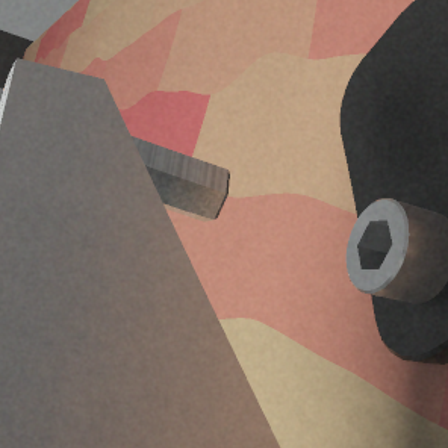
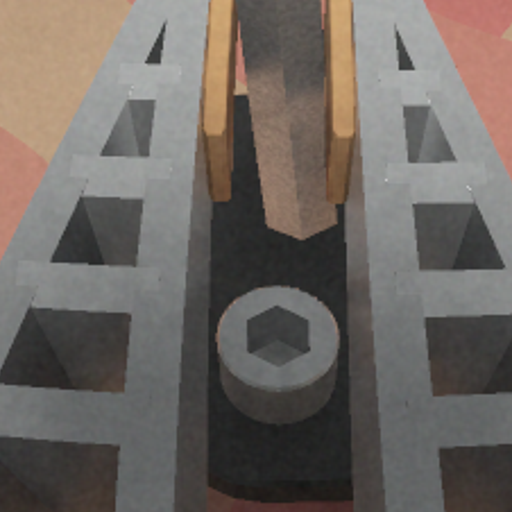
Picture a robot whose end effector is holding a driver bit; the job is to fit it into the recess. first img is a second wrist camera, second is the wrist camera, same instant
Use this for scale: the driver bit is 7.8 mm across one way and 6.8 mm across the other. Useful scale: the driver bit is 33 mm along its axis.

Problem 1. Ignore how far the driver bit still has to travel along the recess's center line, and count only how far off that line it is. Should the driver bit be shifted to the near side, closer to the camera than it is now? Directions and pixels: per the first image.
No
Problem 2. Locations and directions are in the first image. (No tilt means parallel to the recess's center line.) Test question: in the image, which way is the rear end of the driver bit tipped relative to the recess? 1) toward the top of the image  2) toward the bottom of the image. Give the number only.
1
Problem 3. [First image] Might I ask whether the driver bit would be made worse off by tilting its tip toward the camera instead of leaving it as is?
Yes
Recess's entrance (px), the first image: (374, 244)
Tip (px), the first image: (219, 197)
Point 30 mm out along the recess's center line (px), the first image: (198, 196)
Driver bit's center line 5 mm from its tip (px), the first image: (184, 185)
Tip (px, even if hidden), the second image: (302, 213)
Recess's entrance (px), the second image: (277, 335)
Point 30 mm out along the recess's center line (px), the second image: (276, 192)
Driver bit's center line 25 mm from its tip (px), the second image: (280, 12)
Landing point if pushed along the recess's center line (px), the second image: (298, 344)
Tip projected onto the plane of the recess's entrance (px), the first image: (386, 243)
